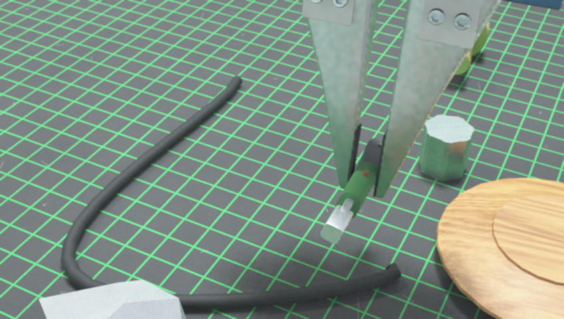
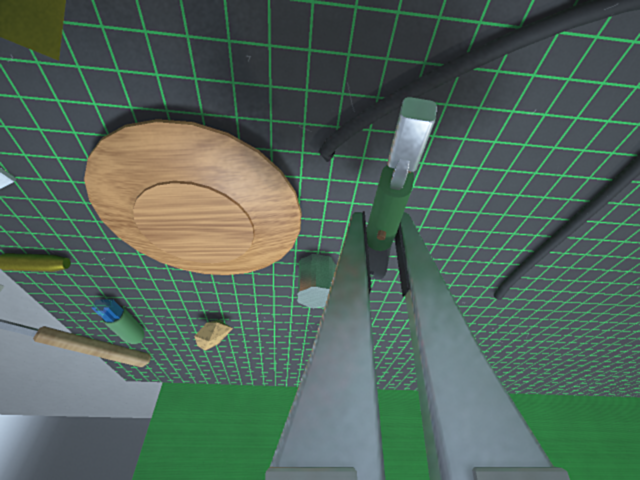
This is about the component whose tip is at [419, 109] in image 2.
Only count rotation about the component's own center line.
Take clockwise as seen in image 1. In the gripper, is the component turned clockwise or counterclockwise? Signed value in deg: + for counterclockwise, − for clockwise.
-15.1
